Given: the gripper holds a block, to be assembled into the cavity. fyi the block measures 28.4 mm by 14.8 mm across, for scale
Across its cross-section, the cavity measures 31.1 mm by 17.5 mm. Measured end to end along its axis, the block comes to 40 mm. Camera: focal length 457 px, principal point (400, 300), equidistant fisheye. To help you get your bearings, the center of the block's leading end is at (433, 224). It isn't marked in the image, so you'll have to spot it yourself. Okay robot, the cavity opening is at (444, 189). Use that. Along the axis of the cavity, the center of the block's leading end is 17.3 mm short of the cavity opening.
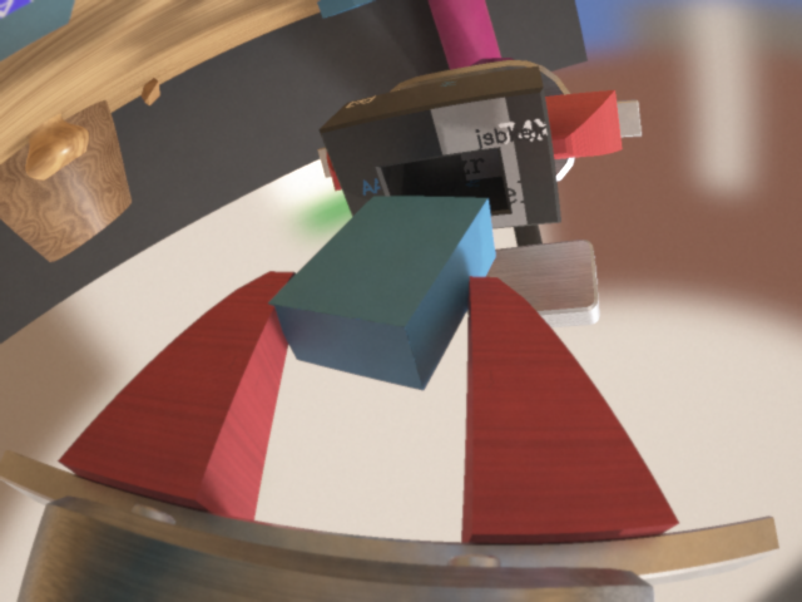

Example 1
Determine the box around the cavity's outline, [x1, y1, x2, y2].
[379, 150, 508, 224]
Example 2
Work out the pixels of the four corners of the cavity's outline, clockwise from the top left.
(379, 169), (497, 150), (508, 211), (398, 224)
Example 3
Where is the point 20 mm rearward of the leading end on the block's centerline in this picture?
(395, 275)
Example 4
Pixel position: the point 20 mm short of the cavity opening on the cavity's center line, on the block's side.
(431, 230)
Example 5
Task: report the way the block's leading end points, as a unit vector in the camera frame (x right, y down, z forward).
[0.44, -0.63, 0.65]
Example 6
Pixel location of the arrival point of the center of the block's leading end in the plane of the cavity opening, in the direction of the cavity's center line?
(444, 189)
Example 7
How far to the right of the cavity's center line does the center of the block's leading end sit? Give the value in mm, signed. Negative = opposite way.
0.1
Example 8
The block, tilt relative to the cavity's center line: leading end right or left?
Right
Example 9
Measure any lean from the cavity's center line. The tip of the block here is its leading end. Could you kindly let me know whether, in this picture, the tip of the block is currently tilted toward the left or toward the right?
The tip is tilted toward the right.
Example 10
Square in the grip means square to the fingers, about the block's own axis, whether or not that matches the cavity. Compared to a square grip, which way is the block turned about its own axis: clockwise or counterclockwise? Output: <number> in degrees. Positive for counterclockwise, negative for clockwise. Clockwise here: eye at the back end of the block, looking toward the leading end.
12
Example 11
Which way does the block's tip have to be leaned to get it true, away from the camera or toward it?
Away
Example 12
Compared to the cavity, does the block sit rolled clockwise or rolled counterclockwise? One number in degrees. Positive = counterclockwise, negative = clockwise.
-3
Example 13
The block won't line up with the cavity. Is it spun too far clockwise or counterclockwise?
It's spun 3° too far clockwise.
